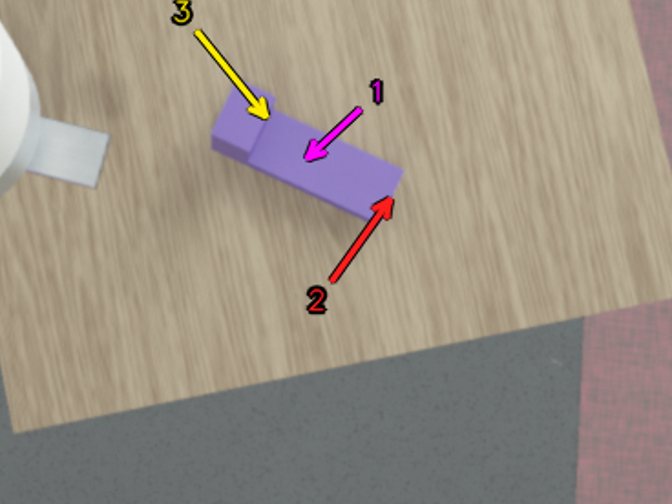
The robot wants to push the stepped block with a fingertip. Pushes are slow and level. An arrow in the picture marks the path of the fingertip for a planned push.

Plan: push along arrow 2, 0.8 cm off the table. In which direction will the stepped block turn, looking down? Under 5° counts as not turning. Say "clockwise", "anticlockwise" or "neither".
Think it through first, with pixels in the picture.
The push goes from [332, 280] to [389, 200].
In the picture, it goes mostly up.
The center of mass is at [286, 147].
The push's line passes right of the center of mass.
Pushing up, right of the center of mass, turns it counterclockwise.
Answer: anticlockwise
